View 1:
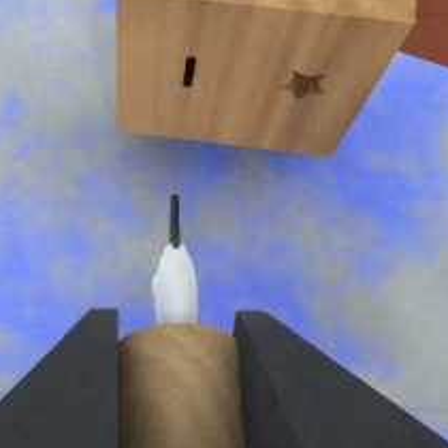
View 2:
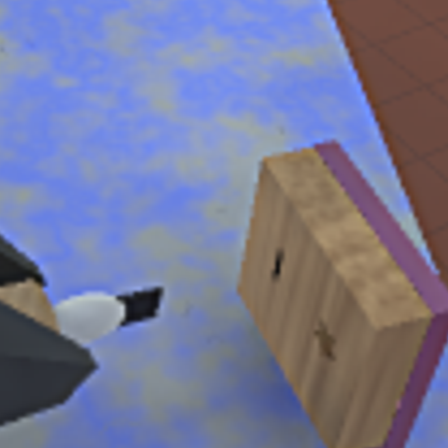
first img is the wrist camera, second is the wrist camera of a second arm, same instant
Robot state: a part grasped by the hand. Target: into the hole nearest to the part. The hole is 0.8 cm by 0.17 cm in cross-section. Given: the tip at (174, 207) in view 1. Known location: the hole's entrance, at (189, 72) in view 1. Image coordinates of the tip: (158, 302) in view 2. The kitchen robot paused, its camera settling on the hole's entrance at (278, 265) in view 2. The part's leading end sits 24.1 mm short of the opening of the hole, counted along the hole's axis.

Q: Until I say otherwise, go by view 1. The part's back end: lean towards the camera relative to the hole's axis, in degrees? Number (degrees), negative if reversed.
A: 9

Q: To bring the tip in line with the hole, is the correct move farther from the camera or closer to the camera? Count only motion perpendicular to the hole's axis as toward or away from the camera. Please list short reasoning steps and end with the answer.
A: View 1: tip at (174, 207), hole at (189, 72)
View 2: tip at (158, 302), hole at (278, 265)
Let g be the gap along the axis, d the offset away from view 1's camera, and s the offset to the right in view 1
s ≈ 0.6 mm
In view 1 it looks 20.2 mm out along the axis: 0.8 g + 0.6 d = 20.2
In view 2 it looks 1.5 mm across the axis (down is positive): 0.64 d + 0.77 s = 1.5
Solving: g = 24.0 mm, d = 1.6 mm
Answer: closer

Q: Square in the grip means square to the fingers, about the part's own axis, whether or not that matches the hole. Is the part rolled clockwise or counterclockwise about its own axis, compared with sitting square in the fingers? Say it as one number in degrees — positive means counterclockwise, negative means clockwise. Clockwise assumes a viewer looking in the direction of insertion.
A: 3

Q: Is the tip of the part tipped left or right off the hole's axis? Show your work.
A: Tip at (174, 207)
30 mm back along its center line: (177, 385)
If it were straight, that would be at (148, 391)
The difference has a component of 27.3 px right
At about 6.96 px/mm, that's 27.3 / 6.96 = 3.9 mm
Its back end leans asin(3.9 / 30) = 7° that way, so its tip points left
Answer: left

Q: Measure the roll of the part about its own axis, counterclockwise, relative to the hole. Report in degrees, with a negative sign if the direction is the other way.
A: 3

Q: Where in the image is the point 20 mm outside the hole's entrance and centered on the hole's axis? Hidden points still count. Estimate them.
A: (174, 179)

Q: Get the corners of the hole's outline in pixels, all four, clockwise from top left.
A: (186, 55), (197, 57), (191, 87), (182, 86)

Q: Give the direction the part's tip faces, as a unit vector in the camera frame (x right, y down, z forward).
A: [0.03, -0.91, 0.41]

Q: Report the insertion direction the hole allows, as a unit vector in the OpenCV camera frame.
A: [0.15, -0.96, 0.25]

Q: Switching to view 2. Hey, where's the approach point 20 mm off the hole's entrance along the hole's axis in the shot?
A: (178, 288)

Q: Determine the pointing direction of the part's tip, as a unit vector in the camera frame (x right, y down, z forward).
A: [0.89, -0.17, 0.42]

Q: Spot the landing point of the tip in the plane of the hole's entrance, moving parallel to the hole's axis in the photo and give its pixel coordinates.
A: (278, 273)

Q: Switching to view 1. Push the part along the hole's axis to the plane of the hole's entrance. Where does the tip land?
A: (192, 78)

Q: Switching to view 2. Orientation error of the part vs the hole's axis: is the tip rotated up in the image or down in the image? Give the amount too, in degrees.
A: 0 deg

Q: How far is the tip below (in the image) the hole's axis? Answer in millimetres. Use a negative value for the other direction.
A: 1.5

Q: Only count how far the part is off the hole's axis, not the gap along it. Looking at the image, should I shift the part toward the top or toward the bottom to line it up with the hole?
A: Shift it toward the top of the image.
